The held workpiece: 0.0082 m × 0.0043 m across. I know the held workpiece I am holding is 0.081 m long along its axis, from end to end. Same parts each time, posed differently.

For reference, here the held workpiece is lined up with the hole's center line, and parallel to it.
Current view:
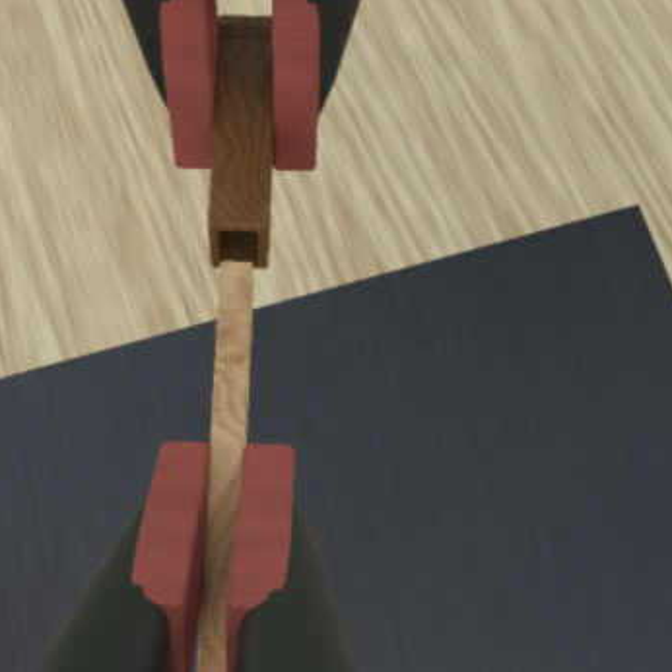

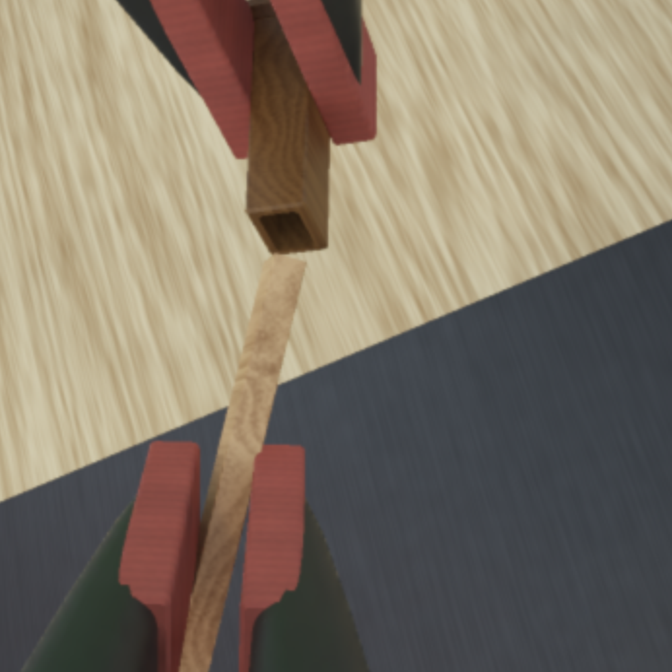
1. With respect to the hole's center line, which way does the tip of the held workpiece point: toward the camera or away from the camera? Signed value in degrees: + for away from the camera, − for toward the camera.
-19

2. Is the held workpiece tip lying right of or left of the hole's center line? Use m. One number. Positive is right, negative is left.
0.000

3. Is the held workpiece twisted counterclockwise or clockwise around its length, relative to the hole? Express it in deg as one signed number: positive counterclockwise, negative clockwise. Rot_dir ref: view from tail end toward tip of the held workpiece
-30

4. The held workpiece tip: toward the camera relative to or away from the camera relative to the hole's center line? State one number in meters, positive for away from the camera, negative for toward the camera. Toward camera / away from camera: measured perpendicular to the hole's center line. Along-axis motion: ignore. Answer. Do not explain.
-0.002
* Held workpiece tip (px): [284, 262]
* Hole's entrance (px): [287, 231]
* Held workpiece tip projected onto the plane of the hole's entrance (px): [286, 224]

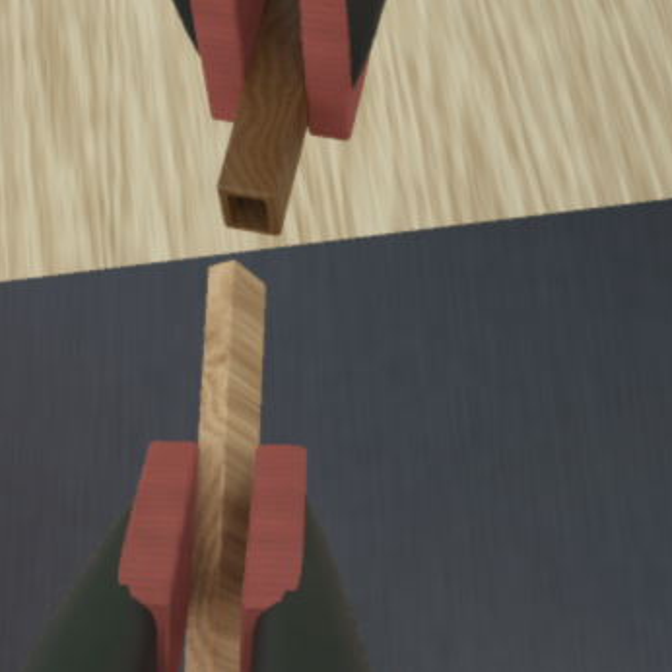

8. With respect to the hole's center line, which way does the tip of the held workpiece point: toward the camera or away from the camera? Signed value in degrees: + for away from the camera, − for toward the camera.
6

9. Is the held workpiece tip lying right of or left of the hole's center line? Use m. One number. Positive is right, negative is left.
0.001

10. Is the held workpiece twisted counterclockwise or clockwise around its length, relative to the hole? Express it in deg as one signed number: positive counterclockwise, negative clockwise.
28

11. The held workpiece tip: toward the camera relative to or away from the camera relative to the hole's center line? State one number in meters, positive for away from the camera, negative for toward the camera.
0.003
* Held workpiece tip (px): [237, 276]
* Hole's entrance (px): [248, 213]
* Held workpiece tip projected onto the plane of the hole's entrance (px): [251, 222]

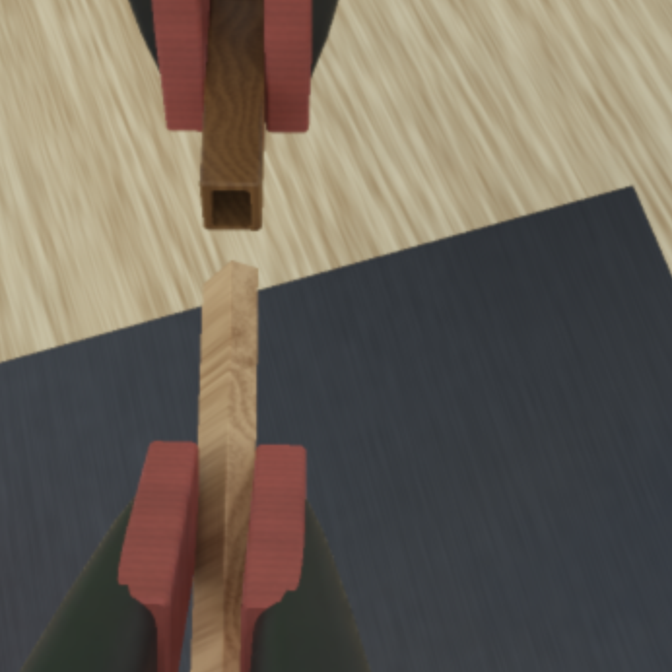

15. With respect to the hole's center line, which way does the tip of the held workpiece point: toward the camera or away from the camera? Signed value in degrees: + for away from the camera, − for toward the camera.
0

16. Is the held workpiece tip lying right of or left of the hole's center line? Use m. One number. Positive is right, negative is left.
0.000

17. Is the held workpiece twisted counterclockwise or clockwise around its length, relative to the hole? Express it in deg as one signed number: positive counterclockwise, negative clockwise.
-31

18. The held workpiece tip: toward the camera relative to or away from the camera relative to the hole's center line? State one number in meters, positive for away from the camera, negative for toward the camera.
0.004
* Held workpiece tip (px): [230, 276]
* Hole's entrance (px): [231, 208]
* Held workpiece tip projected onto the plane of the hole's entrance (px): [232, 223]

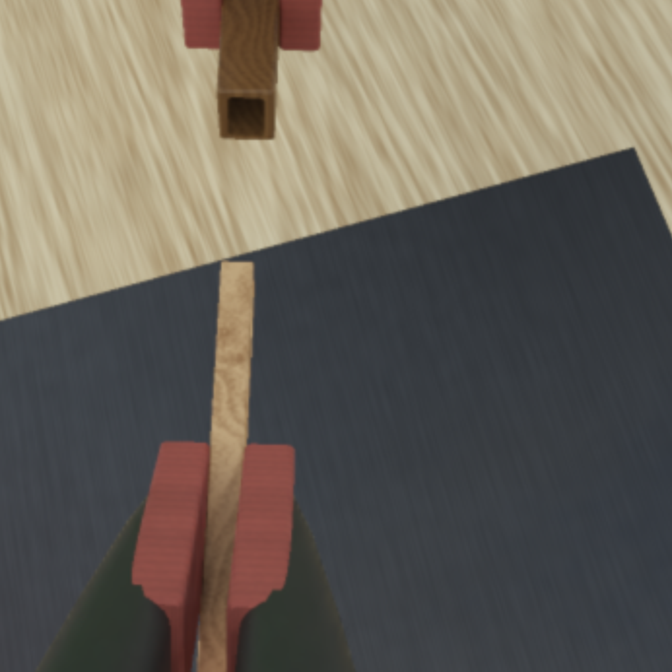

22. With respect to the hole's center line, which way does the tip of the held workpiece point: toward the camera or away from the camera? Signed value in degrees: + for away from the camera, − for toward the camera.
0

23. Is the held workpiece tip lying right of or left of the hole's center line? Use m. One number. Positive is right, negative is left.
0.000

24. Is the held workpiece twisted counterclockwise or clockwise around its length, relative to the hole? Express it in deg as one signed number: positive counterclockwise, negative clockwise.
0

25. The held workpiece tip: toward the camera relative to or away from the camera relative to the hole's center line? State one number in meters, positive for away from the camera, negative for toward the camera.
0.000
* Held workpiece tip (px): [238, 276]
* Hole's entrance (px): [246, 117]
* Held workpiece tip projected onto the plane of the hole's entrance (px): [246, 117]

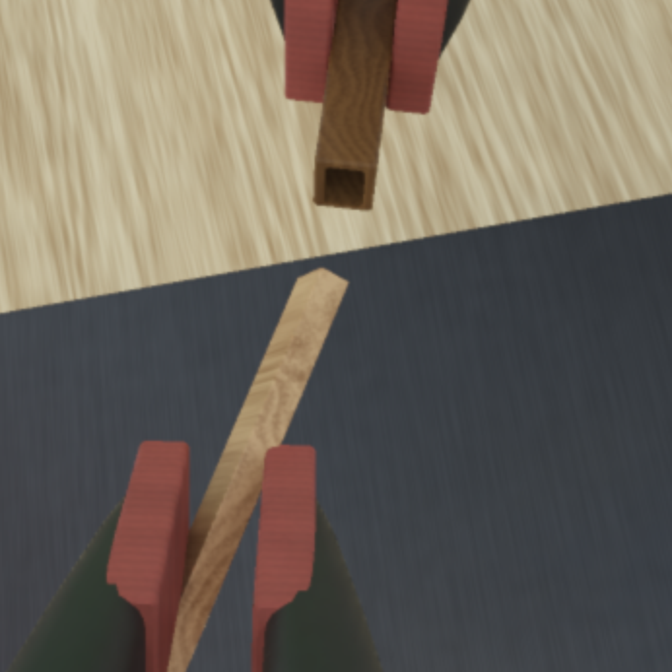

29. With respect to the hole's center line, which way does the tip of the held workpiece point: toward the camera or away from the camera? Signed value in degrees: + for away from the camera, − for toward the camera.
-6

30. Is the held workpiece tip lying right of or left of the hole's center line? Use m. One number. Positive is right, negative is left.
-0.001

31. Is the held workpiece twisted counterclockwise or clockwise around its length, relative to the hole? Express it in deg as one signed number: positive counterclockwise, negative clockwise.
-26

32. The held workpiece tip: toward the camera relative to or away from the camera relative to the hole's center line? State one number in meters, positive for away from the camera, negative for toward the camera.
0.004
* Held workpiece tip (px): [322, 280]
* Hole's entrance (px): [343, 187]
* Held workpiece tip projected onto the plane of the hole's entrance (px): [334, 199]

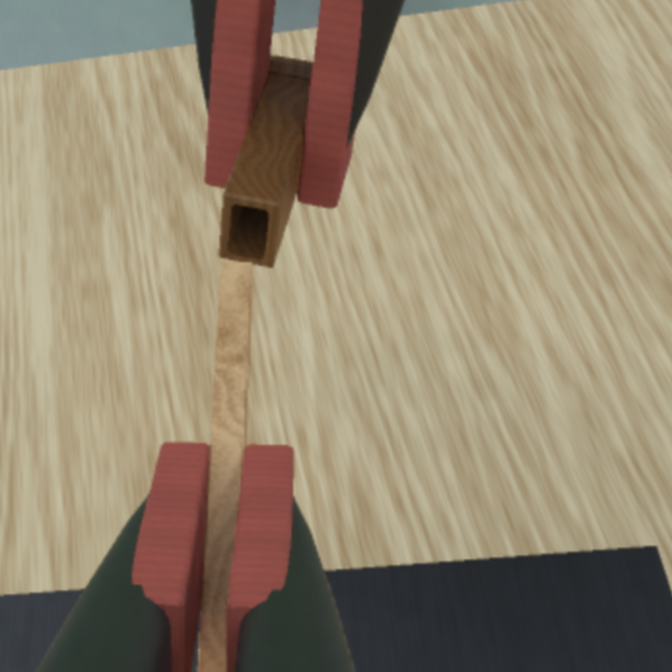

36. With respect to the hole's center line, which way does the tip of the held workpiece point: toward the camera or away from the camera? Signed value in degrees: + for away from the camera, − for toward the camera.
-18

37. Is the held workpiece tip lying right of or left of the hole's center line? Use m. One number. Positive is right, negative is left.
0.001

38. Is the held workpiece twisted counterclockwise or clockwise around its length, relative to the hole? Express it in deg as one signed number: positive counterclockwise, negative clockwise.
3

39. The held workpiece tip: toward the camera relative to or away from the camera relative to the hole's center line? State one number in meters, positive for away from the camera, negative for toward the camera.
0.000
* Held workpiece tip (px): [237, 276]
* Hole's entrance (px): [248, 232]
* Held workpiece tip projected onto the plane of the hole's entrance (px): [252, 232]

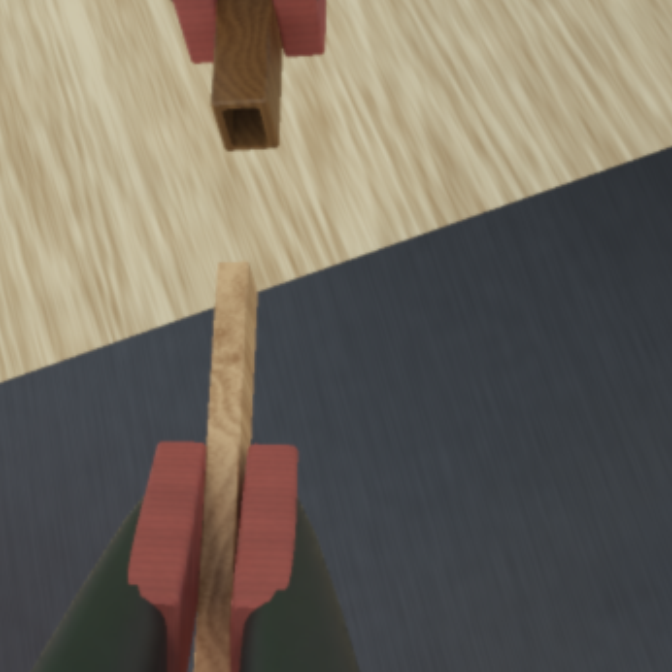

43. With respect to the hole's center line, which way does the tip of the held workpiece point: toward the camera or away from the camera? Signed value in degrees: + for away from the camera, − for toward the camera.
0

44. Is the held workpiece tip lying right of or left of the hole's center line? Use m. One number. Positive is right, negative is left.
0.000

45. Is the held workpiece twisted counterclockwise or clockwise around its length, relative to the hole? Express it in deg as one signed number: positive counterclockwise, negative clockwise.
0

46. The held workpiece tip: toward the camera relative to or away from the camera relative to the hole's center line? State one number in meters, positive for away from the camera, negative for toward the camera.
0.000
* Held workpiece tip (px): [237, 276]
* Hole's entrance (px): [245, 127]
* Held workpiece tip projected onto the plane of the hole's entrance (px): [245, 127]
